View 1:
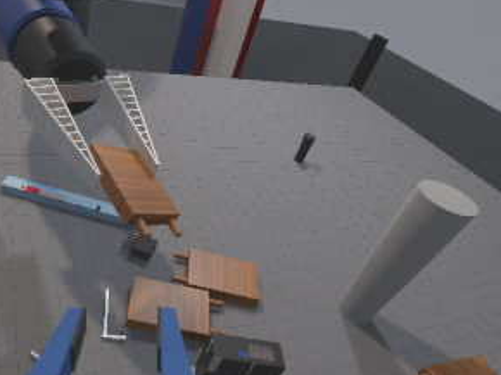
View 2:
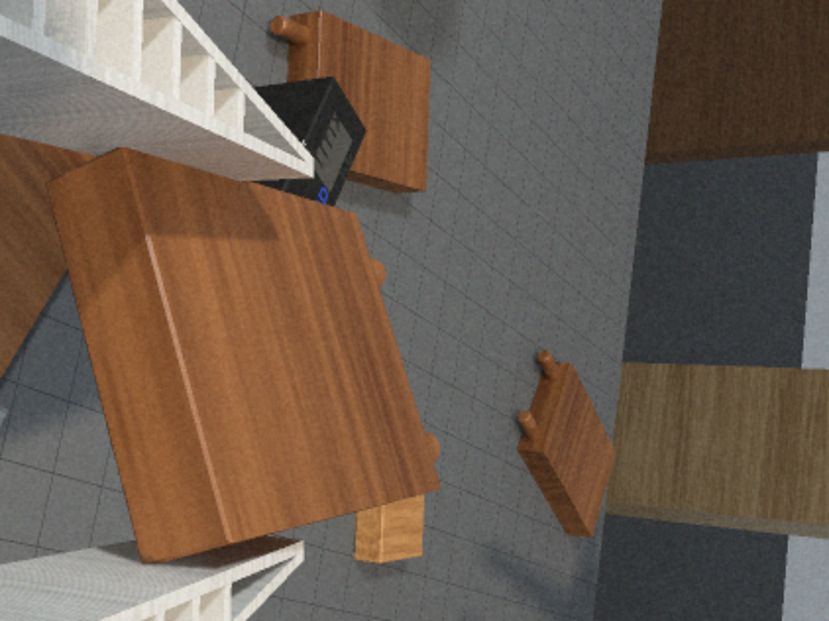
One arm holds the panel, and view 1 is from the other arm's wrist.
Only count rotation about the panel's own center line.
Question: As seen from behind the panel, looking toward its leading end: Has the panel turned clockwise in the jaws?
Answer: No
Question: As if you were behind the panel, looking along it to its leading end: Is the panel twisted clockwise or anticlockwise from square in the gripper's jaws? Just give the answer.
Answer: Anticlockwise
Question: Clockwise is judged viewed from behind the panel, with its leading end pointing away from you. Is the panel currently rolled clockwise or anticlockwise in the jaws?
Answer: Anticlockwise
